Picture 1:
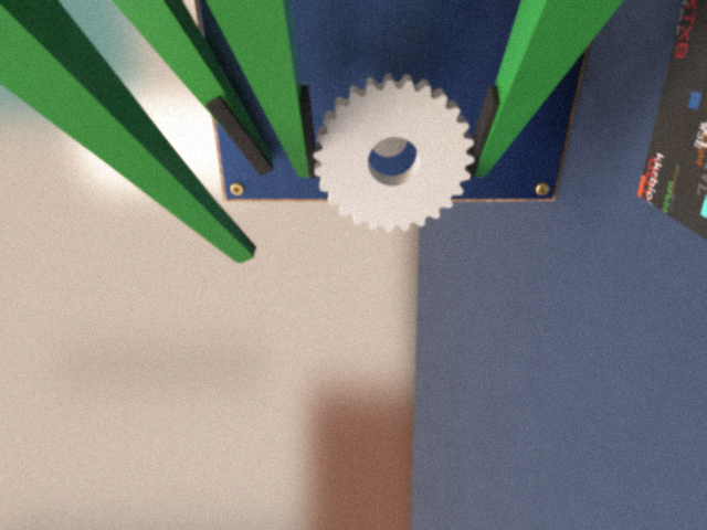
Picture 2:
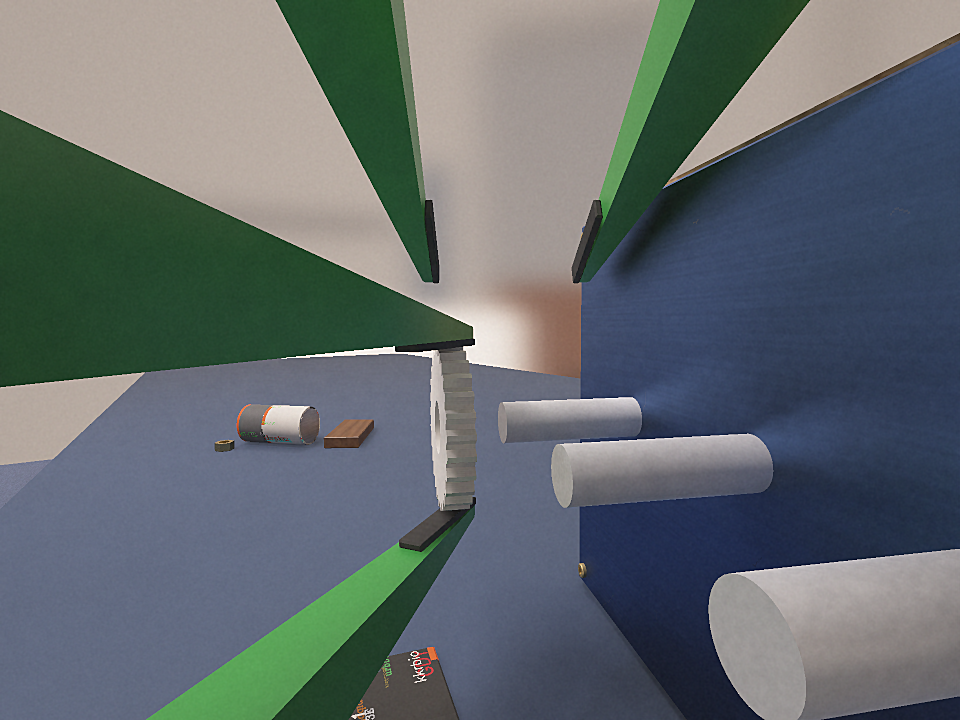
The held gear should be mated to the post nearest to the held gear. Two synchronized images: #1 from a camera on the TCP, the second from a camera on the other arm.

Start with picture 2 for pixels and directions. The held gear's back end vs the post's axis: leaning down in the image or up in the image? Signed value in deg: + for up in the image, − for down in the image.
0
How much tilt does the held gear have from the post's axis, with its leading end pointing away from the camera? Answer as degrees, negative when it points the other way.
0
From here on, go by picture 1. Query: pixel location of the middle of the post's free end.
[388, 139]
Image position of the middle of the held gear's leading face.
[392, 152]
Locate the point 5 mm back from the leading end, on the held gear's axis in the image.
[393, 159]
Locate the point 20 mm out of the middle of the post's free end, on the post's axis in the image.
[392, 163]
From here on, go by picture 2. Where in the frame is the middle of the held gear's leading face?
[462, 425]
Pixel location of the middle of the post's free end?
[502, 422]
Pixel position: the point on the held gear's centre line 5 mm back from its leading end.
[445, 426]
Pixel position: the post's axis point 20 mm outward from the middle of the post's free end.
[434, 425]
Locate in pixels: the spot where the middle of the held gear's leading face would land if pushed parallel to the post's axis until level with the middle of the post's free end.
[502, 424]
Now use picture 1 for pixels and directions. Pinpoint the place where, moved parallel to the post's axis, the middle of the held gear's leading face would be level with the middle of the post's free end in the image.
[389, 139]
